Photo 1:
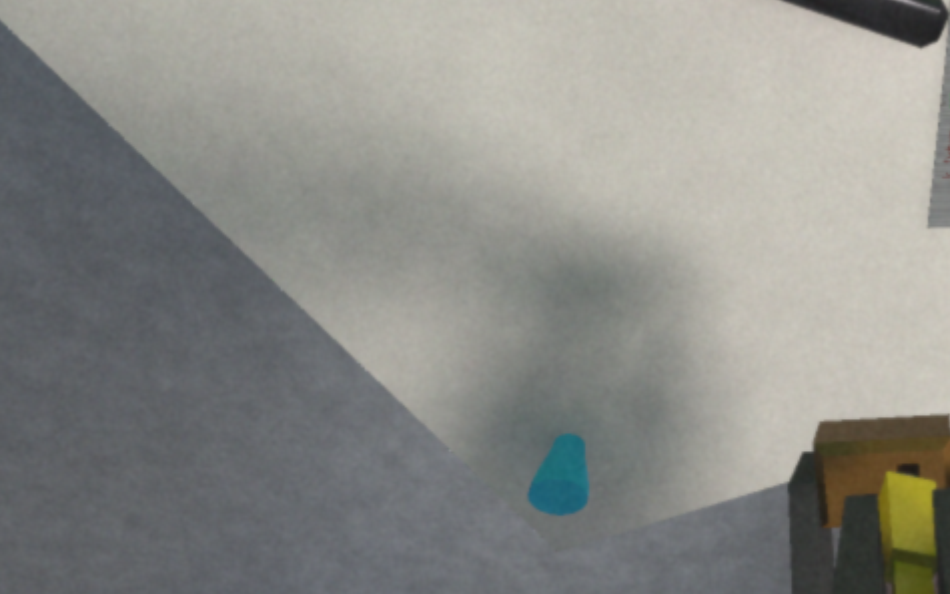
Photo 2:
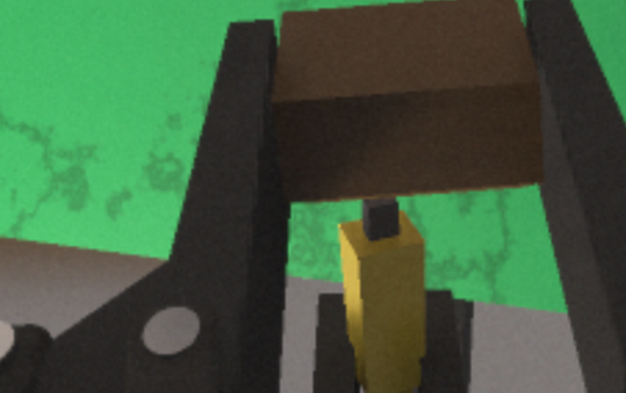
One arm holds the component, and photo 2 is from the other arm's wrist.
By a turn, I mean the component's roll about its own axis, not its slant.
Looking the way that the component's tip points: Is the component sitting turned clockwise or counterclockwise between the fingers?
Clockwise

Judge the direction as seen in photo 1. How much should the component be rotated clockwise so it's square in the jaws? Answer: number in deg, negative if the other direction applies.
-19
